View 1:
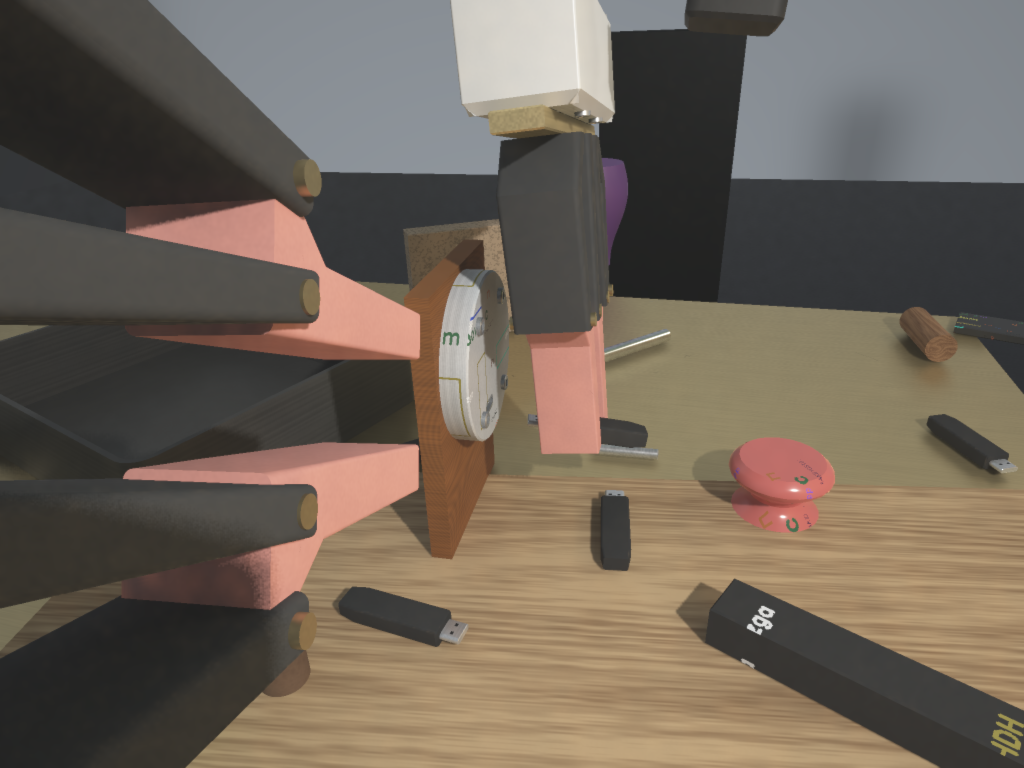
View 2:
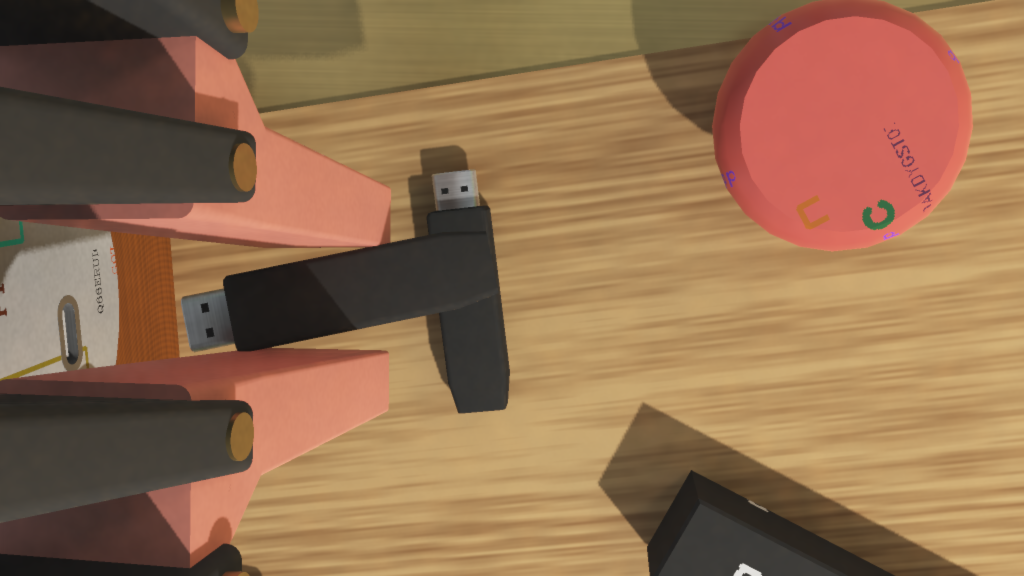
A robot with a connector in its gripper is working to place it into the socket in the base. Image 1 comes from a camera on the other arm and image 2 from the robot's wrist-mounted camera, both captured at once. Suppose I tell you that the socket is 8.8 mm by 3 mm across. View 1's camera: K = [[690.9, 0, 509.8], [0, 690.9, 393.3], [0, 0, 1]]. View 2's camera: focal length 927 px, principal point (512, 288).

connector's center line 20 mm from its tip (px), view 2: (323, 297)
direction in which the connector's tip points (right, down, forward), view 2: [-0.98, 0.20, -0.04]
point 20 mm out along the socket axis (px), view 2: (206, 333)
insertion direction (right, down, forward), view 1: [-0.98, -0.07, 0.20]
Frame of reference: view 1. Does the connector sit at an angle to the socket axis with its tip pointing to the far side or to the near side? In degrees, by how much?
near side, 13°
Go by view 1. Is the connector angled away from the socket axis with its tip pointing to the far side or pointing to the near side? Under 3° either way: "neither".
near side
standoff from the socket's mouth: 15 mm
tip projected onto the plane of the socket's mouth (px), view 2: (91, 325)
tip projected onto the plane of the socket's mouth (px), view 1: (490, 416)
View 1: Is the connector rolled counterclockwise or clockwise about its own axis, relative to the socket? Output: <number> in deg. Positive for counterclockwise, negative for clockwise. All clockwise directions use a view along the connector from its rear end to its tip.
-9
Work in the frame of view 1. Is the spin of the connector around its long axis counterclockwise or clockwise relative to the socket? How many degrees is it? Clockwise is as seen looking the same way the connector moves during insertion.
clockwise, 9°
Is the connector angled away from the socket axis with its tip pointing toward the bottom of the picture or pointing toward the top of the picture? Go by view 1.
up
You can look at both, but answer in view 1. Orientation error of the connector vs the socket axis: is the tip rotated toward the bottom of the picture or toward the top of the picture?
up
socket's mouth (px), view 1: (489, 404)
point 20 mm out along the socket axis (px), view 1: (541, 408)
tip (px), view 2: (187, 324)
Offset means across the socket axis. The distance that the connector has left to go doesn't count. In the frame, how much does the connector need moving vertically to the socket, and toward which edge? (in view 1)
5 mm, toward the top edge
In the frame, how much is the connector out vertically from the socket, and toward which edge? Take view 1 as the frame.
5 mm, toward the bottom edge
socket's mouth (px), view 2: (70, 333)
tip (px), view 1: (527, 419)
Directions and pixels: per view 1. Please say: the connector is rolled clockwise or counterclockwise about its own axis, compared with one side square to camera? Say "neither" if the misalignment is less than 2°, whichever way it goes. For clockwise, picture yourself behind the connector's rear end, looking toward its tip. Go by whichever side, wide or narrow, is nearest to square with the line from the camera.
counterclockwise
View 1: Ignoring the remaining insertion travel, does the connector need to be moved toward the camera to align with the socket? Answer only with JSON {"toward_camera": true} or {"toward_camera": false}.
{"toward_camera": true}
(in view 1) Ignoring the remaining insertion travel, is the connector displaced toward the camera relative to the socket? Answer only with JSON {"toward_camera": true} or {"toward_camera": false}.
{"toward_camera": false}
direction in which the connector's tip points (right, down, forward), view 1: [-0.99, -0.14, -0.03]
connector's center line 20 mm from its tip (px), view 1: (579, 427)
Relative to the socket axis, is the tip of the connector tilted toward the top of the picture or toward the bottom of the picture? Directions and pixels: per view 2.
down
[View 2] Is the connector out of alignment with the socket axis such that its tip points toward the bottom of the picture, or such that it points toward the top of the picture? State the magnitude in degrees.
down, 11°
